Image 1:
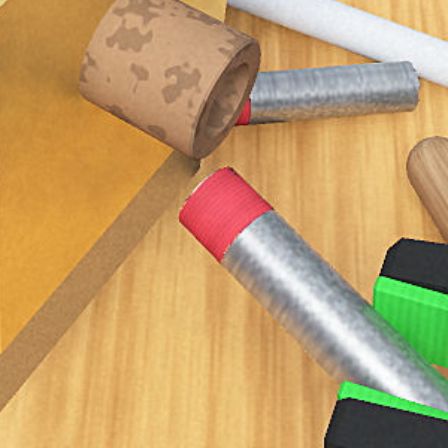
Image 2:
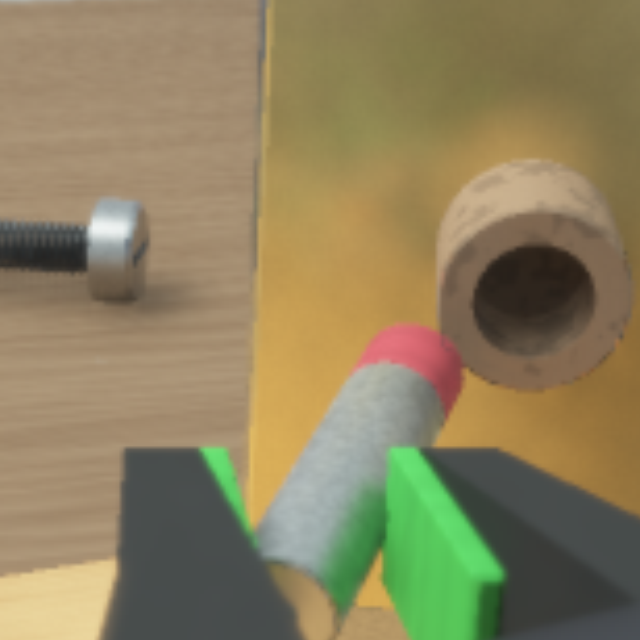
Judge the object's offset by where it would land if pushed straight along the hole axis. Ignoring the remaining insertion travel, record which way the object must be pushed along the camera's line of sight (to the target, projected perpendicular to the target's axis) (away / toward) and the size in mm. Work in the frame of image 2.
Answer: Toward, 5.0 mm

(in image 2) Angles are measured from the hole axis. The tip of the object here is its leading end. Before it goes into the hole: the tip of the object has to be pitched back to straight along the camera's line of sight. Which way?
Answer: Away from the lens

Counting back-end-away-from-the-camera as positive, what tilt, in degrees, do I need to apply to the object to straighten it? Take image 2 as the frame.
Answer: -6 degrees

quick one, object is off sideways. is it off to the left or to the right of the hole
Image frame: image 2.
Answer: to the left

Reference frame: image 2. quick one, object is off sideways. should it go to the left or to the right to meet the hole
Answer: to the right

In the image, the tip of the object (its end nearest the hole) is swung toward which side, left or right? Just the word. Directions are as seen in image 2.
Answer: right
